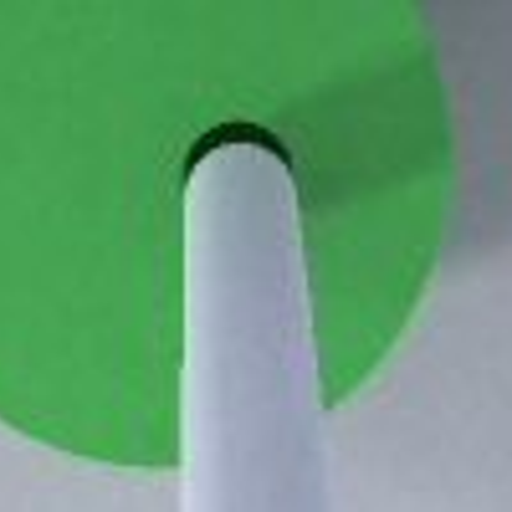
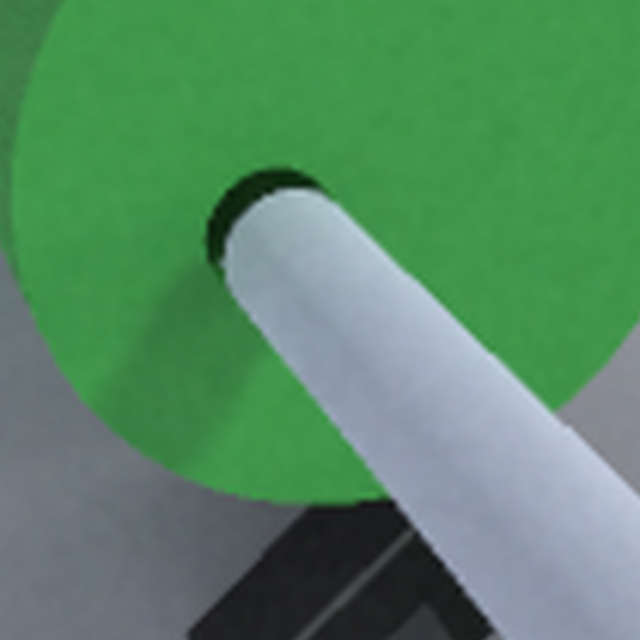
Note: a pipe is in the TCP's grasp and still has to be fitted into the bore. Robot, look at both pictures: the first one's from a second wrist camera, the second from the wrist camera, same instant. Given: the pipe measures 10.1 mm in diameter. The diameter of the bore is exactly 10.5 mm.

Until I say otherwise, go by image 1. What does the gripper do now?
It's lined up and straight, so push it straight in.
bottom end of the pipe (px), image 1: (240, 203)
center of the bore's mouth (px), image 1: (238, 182)
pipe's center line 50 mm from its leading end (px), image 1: (252, 416)
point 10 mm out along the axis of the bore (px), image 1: (241, 217)
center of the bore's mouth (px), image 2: (271, 234)
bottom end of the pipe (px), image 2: (288, 255)
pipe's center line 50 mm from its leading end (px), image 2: (473, 459)
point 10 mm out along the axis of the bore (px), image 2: (298, 266)
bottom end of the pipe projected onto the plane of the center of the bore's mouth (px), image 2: (271, 235)
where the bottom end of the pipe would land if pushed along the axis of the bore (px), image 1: (239, 182)
